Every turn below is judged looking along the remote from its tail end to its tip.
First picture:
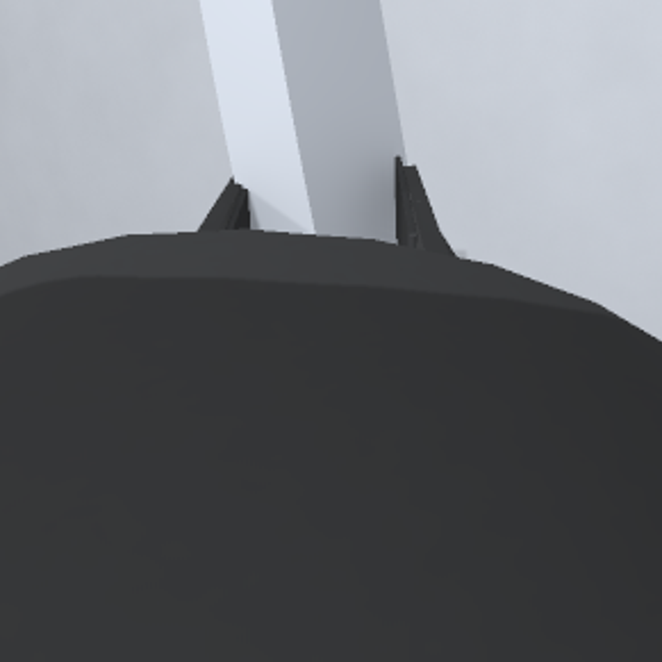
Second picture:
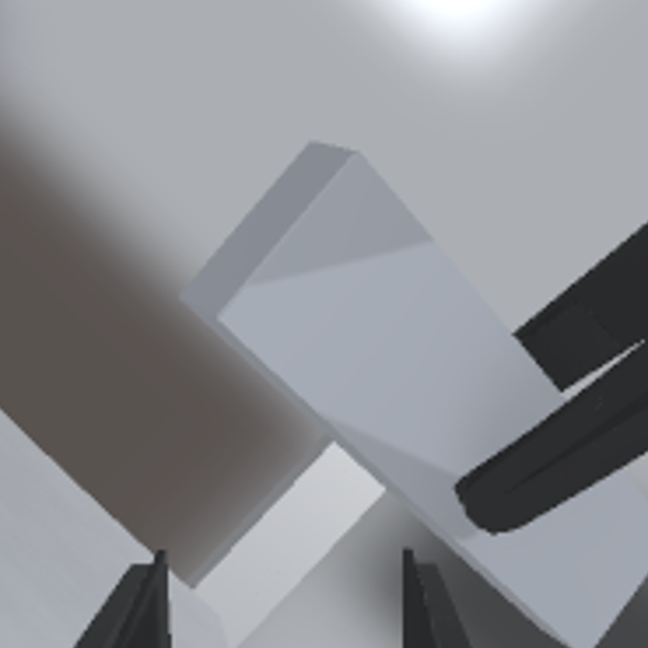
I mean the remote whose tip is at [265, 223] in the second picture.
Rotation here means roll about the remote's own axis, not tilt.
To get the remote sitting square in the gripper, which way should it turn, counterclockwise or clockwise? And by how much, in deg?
30 degrees counterclockwise
